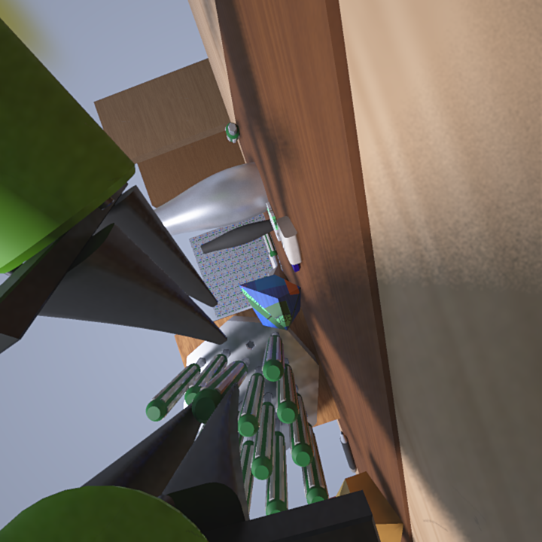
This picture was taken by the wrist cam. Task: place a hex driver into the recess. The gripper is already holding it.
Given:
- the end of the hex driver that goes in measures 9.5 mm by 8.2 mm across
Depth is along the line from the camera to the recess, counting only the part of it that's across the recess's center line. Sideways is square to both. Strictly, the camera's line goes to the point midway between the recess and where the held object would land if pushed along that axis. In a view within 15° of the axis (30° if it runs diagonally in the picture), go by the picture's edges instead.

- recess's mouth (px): (250, 345)
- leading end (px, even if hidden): (245, 361)
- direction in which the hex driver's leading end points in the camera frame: [0.07, 0.22, 0.97]
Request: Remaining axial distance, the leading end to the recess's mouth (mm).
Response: Hard to tell at this size: roughly 30 to 59 mm. A closer look would settle it.
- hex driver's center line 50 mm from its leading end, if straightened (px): (235, 387)
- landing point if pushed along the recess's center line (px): (251, 347)
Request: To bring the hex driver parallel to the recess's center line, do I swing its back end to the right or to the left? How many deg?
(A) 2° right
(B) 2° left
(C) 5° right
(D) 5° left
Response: C
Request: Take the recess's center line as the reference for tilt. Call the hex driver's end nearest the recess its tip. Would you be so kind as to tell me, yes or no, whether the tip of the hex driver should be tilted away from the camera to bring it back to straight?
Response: No
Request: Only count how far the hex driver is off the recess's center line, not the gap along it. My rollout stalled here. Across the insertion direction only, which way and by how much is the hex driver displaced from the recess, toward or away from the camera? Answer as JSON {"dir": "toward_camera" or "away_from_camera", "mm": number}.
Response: {"dir": "away_from_camera", "mm": 2.3}
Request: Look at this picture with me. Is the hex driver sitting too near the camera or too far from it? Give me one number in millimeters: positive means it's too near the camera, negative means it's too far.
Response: -2.3 mm
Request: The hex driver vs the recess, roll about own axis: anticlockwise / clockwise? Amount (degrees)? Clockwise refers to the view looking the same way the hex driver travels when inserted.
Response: Hard to tell from this view: probably between 13° clockwise and 19° anticlockwise. I'd look again from closer, or from another side.
